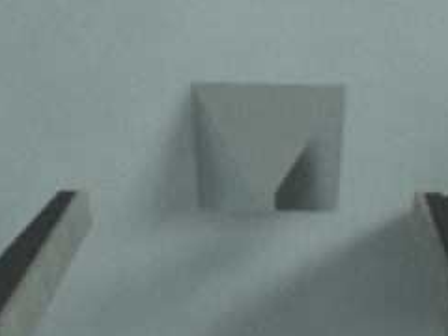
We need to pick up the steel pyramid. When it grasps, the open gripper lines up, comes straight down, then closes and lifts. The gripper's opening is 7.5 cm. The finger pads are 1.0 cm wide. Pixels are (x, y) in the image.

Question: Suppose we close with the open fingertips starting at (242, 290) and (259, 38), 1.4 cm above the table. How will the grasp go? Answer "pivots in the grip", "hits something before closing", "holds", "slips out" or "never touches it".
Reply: slips out
